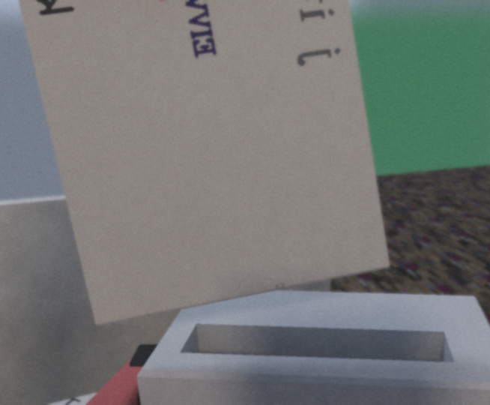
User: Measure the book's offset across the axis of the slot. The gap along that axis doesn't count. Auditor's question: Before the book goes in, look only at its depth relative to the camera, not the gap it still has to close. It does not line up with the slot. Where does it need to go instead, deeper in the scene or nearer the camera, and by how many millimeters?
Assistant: Deeper in the scene, 2.5 mm
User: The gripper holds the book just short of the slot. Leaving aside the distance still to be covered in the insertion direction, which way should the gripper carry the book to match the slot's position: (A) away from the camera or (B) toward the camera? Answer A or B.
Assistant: A
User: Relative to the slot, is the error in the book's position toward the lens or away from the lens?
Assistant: Toward the lens
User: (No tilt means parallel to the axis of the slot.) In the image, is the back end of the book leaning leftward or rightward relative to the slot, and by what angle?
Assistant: Leftward, 9°
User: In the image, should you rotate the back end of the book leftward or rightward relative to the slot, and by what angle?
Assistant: Rightward, 9°
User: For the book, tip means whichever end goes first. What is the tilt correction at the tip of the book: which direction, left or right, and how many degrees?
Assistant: Left, 9°
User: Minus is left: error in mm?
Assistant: -15.6 mm
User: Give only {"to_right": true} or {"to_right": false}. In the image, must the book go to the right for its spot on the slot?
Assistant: {"to_right": true}
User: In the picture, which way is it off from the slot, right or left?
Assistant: left
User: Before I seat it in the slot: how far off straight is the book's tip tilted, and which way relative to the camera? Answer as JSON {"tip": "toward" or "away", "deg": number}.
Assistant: {"tip": "toward", "deg": 12}
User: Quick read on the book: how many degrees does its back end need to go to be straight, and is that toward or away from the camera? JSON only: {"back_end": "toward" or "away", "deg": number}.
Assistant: {"back_end": "toward", "deg": 12}
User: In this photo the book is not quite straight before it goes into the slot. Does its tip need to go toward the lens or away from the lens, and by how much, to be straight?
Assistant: Away from the lens, 12°
